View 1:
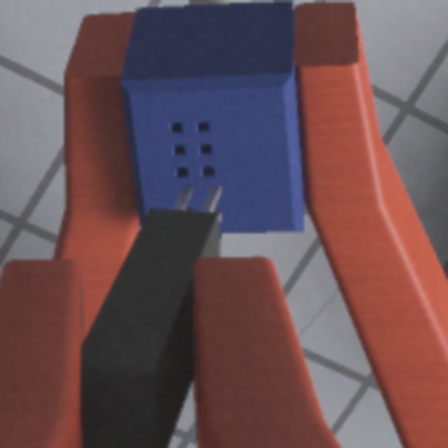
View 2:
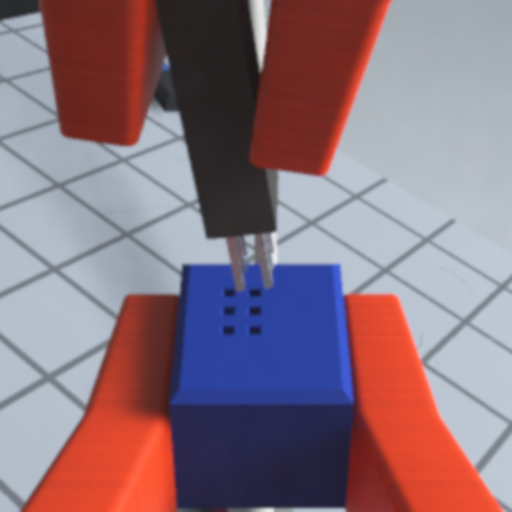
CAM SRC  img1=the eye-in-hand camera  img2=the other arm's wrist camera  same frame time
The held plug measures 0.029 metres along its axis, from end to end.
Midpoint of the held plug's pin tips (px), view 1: [204, 212]
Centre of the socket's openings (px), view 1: [191, 150]
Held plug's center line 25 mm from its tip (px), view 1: [132, 380]
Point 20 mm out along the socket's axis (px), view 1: [175, 282]
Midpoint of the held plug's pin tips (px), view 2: [255, 269]
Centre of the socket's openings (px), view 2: [241, 310]
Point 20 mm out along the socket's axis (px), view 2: [238, 144]
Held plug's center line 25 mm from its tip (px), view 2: [208, 22]
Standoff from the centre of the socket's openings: 7.3 mm
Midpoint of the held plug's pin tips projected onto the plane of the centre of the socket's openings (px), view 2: [256, 326]
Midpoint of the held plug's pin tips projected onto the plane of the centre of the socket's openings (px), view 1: [208, 167]
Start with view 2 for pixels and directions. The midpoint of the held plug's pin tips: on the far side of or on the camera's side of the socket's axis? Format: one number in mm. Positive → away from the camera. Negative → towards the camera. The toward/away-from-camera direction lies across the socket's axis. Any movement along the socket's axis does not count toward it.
-2.1
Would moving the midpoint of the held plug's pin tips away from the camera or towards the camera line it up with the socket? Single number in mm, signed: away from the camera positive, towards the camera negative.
+2.1
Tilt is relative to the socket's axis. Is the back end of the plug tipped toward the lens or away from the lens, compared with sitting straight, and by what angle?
Away from the lens, 6°
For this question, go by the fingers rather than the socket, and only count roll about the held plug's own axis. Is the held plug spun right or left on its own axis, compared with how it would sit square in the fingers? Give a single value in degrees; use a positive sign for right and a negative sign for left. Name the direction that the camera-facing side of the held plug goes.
+3
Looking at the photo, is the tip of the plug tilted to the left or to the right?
To the right.
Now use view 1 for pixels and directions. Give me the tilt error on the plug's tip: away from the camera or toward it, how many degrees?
Away from the camera, 4°
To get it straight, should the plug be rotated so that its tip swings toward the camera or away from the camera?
Toward the camera
